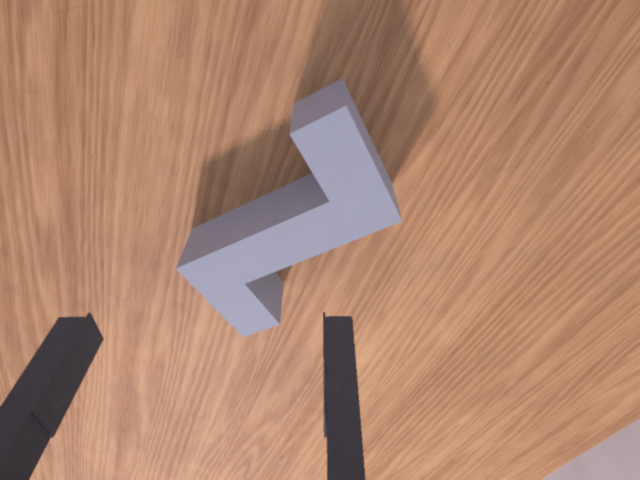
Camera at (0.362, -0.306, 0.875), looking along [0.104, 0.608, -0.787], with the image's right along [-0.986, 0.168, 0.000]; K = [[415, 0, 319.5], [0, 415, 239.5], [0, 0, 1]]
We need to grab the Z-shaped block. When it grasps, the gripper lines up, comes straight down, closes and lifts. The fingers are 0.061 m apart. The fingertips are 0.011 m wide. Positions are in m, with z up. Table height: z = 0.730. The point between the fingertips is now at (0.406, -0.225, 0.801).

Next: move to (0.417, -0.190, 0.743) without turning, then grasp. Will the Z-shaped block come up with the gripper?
Yes.

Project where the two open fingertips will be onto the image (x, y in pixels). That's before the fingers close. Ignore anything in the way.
(172, 276) and (312, 276)

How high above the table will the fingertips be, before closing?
0.013 m

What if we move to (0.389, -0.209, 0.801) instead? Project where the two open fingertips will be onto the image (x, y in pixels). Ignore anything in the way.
(179, 355) and (390, 354)

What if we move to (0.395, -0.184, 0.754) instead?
(220, 298) and (366, 297)

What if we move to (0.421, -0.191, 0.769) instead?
(142, 323) and (300, 322)

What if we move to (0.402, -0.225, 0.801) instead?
(113, 323) and (339, 323)
